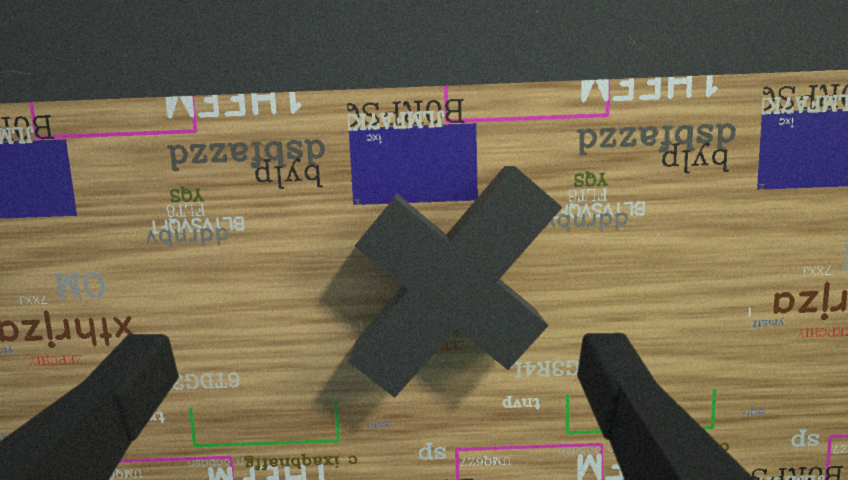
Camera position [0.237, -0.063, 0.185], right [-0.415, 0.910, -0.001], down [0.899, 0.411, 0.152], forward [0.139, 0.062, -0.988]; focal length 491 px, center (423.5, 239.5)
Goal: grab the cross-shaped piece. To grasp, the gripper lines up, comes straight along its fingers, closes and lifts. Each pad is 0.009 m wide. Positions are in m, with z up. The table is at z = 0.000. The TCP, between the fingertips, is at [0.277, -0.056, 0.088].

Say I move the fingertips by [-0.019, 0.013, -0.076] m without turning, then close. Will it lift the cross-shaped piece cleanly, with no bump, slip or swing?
Yes.

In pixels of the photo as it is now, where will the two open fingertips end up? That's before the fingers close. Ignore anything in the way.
[334, 241] and [570, 240]

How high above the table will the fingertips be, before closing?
0.012 m
